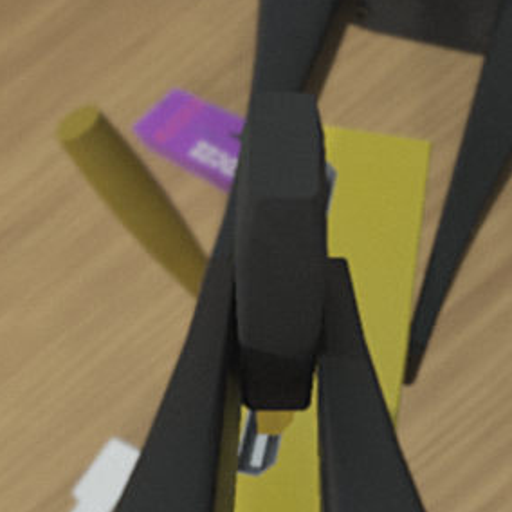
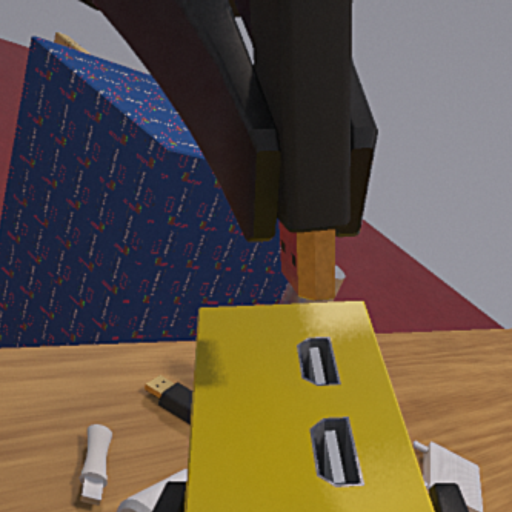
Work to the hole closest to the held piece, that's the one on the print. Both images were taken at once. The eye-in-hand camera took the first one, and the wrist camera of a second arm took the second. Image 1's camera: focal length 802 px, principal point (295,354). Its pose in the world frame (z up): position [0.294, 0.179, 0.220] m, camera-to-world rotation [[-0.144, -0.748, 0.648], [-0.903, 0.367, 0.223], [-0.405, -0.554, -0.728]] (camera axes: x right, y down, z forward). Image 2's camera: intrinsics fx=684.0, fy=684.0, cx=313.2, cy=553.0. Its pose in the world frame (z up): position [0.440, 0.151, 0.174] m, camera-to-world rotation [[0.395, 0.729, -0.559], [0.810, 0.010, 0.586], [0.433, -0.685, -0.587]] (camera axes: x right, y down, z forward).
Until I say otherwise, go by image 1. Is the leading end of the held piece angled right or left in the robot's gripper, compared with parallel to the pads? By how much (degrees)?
3° left

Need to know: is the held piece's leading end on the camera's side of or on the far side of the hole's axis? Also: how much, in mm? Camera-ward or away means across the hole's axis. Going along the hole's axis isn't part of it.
0 mm

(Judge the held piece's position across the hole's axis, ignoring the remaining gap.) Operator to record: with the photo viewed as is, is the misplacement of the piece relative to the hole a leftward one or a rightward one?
Rightward

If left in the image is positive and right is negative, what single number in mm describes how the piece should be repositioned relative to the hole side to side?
+2 mm

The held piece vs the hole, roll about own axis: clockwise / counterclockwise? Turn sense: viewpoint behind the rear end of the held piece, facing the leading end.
counterclockwise

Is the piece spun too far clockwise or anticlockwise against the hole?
anticlockwise

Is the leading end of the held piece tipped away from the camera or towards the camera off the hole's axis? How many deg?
3° away

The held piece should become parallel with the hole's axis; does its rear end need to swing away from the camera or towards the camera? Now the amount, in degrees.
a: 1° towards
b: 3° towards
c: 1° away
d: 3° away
d
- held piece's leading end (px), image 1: (276,386)
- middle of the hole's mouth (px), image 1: (263,427)
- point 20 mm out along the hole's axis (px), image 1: (263,349)
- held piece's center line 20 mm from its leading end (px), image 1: (279,298)
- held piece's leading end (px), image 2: (305,283)
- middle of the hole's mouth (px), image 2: (317,360)
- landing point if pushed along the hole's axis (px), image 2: (306,361)
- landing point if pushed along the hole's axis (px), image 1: (275,429)
